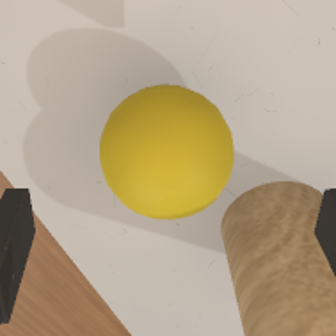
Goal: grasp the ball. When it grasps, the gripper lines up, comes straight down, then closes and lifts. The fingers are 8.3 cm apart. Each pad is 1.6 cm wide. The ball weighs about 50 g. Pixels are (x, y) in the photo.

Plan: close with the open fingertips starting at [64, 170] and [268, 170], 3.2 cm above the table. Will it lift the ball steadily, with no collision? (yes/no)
yes
